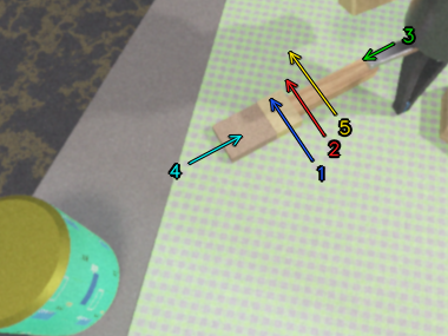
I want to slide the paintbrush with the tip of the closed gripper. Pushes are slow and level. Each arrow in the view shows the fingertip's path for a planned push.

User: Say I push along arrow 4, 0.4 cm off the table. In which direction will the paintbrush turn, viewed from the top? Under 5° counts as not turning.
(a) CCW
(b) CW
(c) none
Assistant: c
